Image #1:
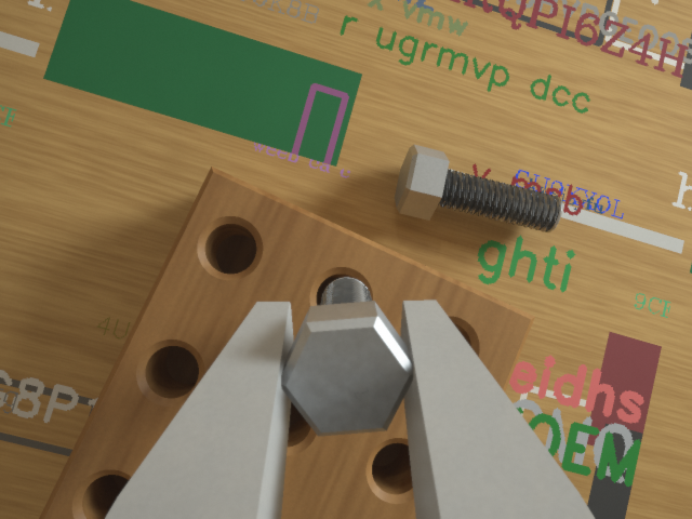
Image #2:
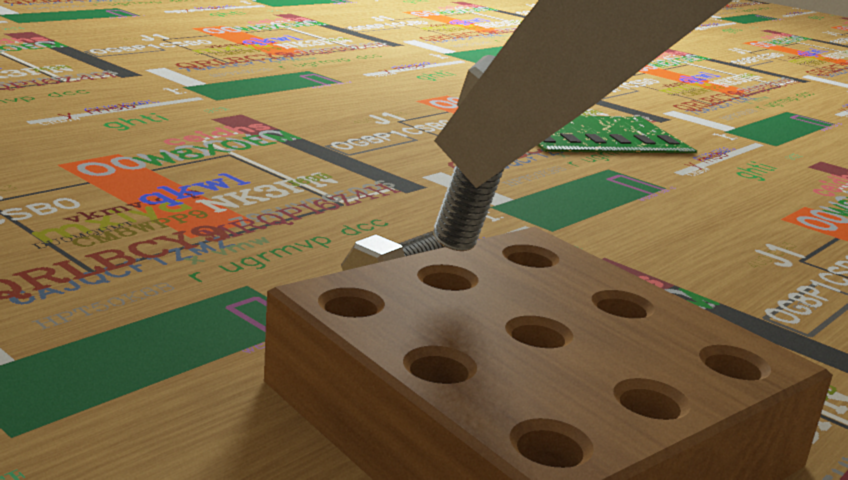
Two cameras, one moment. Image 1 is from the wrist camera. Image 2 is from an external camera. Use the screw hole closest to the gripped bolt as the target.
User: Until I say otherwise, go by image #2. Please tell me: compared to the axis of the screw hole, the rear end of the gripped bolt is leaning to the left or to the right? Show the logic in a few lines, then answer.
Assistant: Leading end at (454, 238)
10 mm back along its center line: (465, 207)
If it were straight, that would be at (458, 202)
The difference has a component of 7.4 px to the right
At about 3.91 px/mm, that's 7.4 / 3.91 = 1.9 mm
Its rear end leans asin(1.9 / 10) = 11° that way, so its leading end points to the left
=> Right

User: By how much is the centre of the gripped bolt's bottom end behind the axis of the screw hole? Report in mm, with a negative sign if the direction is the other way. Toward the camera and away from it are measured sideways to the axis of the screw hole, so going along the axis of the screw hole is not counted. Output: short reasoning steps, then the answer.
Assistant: Leading end at (454, 238), screw hole at (447, 277)
Gap along the axis ≈ 11.4 mm
Pushed straight in, it lands at (449, 277)
Its miss has a component of 0.4 px toward the viewer
Scale that way ≈ 1.57 px/mm
Offset = 0.4 / 1.57 = 0.3 mm
=> -0.3

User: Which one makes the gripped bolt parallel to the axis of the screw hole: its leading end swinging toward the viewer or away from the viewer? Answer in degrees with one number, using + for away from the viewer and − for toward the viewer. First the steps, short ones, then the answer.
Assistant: Leading end at (454, 238)
10 mm back along its center line: (465, 207)
If it were straight, that would be at (458, 202)
The difference has a component of 2.7 px toward the viewer
At about 1.34 px/mm, that's 2.7 / 1.34 = 2.0 mm
Its rear end leans asin(2.0 / 10) = 12° that way, so its leading end points away from the viewer
=> -12
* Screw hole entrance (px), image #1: (341, 298)
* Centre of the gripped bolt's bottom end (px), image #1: (346, 300)
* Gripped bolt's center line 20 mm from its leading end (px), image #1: (346, 325)
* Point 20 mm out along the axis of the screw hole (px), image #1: (351, 298)
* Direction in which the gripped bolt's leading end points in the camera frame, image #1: [0.00, -0.18, 0.98]
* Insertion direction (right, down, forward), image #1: [-0.12, 0.07, 0.99]
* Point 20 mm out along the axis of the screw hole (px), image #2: (456, 206)
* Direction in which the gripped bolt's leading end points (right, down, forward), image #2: [-0.27, 0.79, 0.56]
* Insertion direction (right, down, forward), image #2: [-0.10, 0.92, 0.38]
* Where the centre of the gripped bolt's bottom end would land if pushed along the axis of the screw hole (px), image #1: (341, 300)
